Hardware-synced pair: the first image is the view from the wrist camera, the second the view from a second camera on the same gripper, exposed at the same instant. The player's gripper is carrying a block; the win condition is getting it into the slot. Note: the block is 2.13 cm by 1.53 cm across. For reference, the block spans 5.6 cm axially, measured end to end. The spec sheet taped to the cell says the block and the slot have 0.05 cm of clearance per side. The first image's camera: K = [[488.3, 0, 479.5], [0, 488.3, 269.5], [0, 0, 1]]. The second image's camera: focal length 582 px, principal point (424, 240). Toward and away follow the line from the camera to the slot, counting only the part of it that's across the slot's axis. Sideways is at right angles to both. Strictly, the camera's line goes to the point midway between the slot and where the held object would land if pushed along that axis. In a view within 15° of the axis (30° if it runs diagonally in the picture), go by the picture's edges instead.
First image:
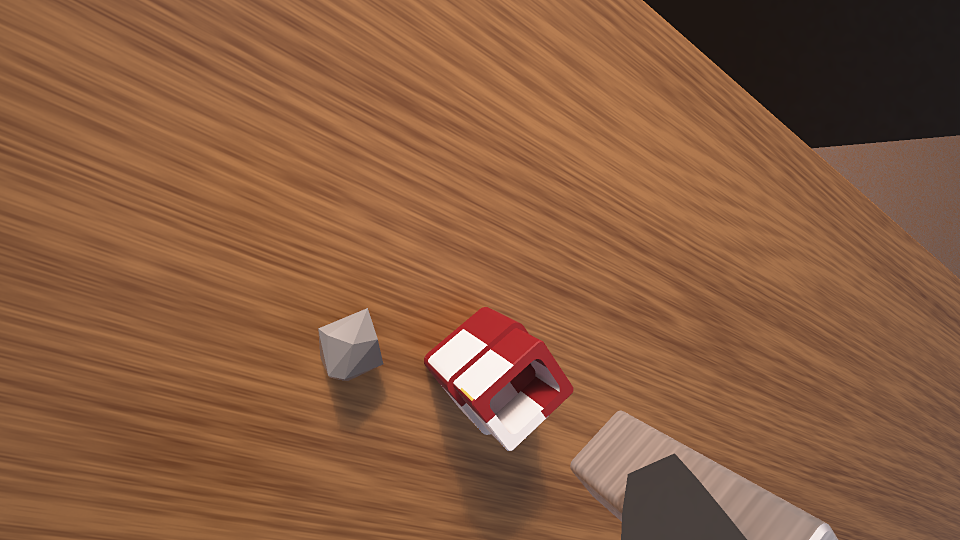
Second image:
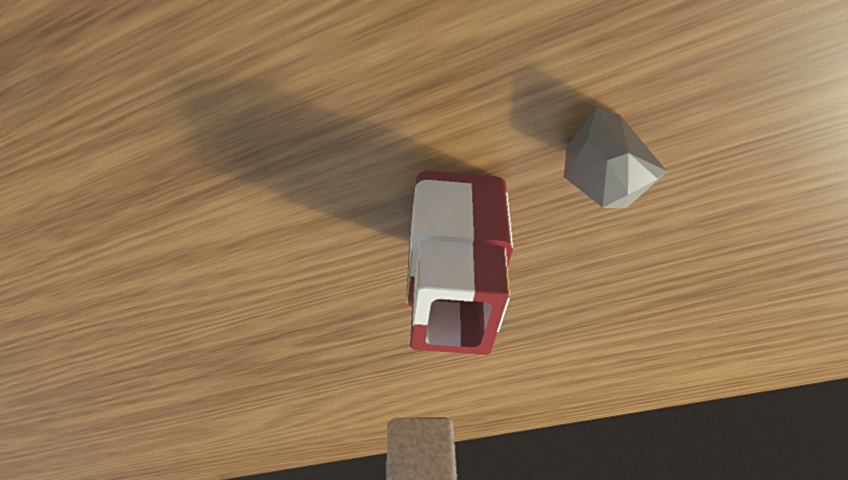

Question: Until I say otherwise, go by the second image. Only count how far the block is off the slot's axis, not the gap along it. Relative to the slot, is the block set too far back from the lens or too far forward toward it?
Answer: Too far back from the lens, 2.7 mm.
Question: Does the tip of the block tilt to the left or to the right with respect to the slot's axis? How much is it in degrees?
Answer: 3.4° left
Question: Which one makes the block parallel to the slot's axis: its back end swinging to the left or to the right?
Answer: left
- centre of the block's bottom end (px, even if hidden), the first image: (607, 452)
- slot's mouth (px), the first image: (525, 396)
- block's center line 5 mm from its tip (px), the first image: (618, 461)
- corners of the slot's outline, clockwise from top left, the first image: (486, 402), (538, 355), (562, 390), (512, 437)
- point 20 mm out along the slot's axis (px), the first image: (560, 422)
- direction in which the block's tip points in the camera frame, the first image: [-0.37, -0.09, 0.92]
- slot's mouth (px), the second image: (457, 324)
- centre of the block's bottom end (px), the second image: (418, 435)
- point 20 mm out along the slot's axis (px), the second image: (457, 390)
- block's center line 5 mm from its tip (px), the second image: (419, 455)
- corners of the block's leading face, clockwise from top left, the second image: (390, 417), (449, 416), (443, 450), (390, 451)
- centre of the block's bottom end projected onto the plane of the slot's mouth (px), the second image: (422, 329)
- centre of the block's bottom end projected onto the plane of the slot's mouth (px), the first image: (547, 408)
